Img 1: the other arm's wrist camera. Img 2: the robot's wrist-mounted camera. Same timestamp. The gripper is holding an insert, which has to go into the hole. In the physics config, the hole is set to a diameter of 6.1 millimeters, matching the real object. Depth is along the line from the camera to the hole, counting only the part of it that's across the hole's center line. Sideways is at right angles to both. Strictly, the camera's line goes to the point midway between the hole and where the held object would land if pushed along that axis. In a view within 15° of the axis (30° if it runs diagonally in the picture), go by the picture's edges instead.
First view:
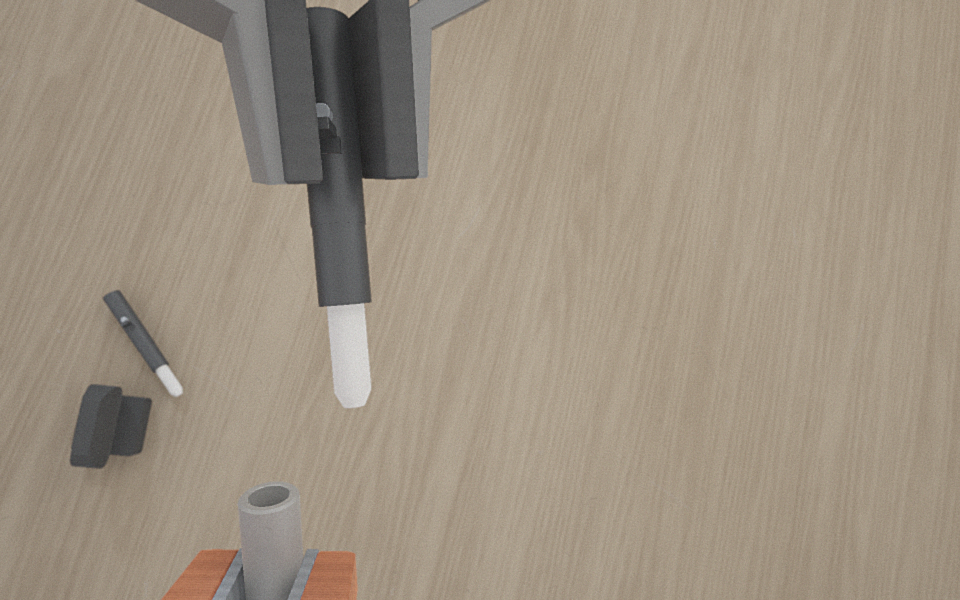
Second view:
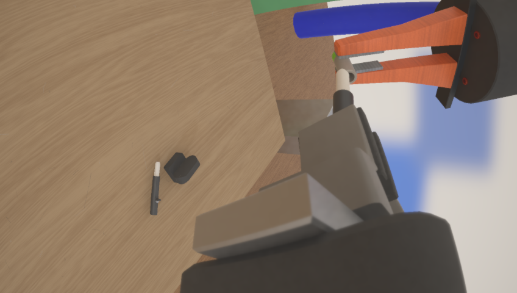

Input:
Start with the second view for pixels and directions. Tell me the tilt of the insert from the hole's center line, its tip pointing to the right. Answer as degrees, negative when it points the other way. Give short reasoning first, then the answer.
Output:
Tip at [342, 71]
20 mm back along its center line: [343, 103]
If it were straight, that would be at [352, 99]
The difference has a component of 10.3 px to the left
At about 2.52 px/mm, that's 10.3 / 2.52 = 4.1 mm
Its tail end leans asin(4.1 / 20) = 12° that way, so its tip points to the right
Final answer: 12
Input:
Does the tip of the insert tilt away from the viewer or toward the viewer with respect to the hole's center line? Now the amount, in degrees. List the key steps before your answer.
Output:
Tip at [342, 71]
20 mm back along its center line: [343, 103]
If it were straight, that would be at [352, 99]
The difference has a component of 1.2 px away from the viewer
At about 1.94 px/mm, that's 1.2 / 1.94 = 0.6 mm
Its tail end leans asin(0.6 / 20) = 2° that way, so its tip points toward the viewer
Final answer: 2 degrees toward
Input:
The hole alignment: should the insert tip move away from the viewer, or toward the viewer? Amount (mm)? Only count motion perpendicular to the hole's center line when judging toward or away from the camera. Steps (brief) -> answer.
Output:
The second view: tip at [342, 71], hole at [348, 77]
The first view: tip at [354, 405], hole at [269, 495]
Let g be the gap along the axis, d the offset away from the second view's camera, and s the offset to the right in the second view
s ≈ -1.9 mm
In the second view it looks -3.5 mm out along the axis: 0.6 g + 0.8 d + 0.01 s = -3.5
In the first view it looks 11.4 mm out along the axis: 0.87 g + 0.03 d - 0.49 s = 11.4
Solving: g = 12.5 mm, d = -13.7 mm
Final answer: 13.7 mm away
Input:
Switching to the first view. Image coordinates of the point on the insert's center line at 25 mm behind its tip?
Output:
[340, 251]
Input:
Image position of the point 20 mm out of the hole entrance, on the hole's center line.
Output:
[260, 373]
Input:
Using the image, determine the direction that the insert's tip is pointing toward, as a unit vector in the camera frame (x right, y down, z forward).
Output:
[0.08, 1.00, 0.03]
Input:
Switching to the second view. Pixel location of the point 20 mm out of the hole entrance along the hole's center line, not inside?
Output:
[358, 102]
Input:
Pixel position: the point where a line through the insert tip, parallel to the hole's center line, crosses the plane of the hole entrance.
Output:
[336, 57]
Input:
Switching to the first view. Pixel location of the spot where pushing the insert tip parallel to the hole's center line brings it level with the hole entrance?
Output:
[356, 476]
